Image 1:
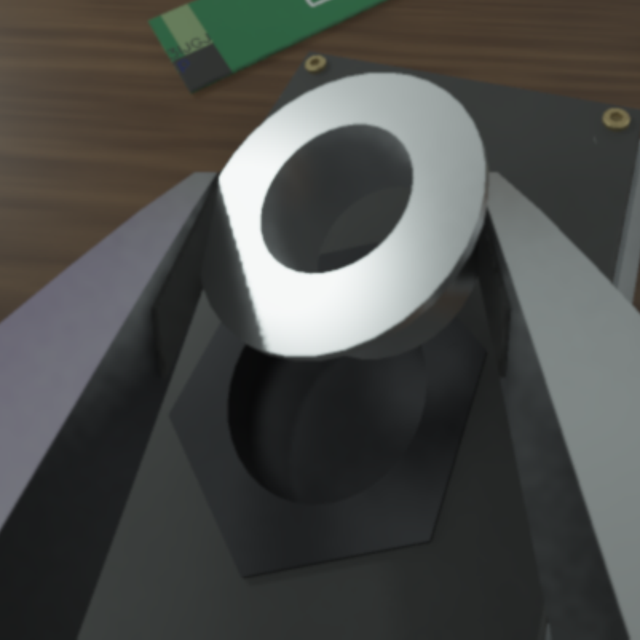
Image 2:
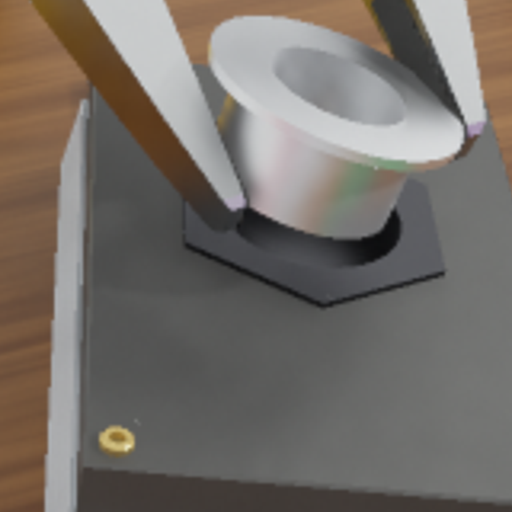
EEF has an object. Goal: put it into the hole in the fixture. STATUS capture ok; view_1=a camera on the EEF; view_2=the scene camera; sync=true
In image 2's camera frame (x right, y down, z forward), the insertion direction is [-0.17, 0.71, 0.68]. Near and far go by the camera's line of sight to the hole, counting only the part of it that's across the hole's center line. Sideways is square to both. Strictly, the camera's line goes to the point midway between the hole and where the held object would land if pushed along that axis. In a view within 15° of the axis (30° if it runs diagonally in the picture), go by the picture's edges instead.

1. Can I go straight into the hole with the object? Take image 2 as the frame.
No. Tilt the object's rear end 10° to the left and 7° nearer to the camera, pivoting on its leading end. Move the object 3.8 mm to the right and 20.5 mm further from the camera. Then push it straight in.
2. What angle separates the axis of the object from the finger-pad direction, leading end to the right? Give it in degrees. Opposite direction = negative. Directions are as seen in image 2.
-23
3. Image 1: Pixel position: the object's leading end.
[384, 252]
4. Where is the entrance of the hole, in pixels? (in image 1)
[325, 382]
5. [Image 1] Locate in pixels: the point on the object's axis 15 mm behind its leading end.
[348, 210]
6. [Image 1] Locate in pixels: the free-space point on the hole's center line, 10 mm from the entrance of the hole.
[311, 363]
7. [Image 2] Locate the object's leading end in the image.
[297, 182]
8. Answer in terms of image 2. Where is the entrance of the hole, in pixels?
[311, 212]
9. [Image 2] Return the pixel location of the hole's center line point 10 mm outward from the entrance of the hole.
[320, 170]
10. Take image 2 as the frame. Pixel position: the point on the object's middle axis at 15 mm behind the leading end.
[327, 112]
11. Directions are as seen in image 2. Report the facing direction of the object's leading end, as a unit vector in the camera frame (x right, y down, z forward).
[-0.34, 0.73, 0.58]
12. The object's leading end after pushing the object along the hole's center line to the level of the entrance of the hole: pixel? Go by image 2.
[279, 264]
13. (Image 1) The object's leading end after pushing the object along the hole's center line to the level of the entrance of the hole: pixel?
[402, 298]
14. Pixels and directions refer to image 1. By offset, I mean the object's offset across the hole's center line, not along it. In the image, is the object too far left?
No
